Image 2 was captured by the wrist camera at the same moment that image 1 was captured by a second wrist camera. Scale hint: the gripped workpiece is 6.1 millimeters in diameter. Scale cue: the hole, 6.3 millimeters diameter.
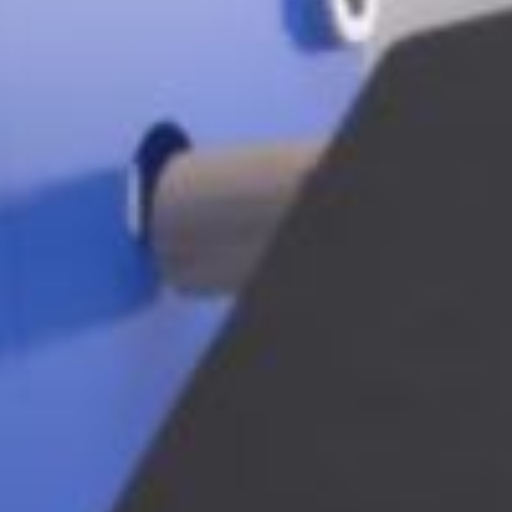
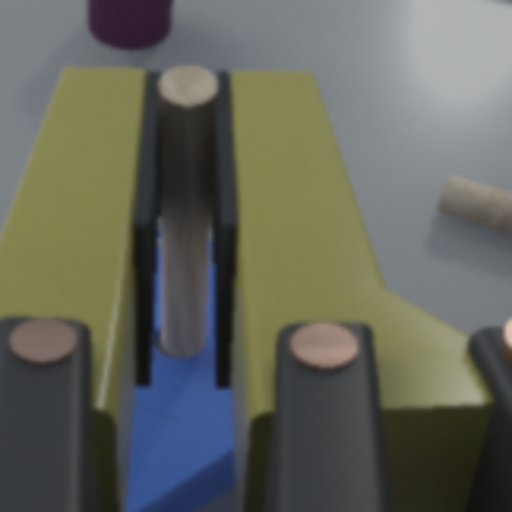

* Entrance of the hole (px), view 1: [166, 196]
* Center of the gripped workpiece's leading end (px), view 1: [192, 225]
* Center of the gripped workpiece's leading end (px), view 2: [183, 339]
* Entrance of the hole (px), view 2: [175, 340]
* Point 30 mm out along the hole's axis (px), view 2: [191, 195]
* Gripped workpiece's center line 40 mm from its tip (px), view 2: [187, 145]
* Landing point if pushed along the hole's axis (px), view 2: [183, 344]
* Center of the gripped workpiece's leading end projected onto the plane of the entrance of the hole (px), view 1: [165, 227]
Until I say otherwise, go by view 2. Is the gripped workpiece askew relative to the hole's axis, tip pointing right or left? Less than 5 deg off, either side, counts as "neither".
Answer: neither
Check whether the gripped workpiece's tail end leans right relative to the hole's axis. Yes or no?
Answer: No
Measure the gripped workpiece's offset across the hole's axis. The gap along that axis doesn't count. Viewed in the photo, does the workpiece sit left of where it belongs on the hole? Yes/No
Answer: No
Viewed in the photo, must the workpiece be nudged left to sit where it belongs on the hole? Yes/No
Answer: Yes
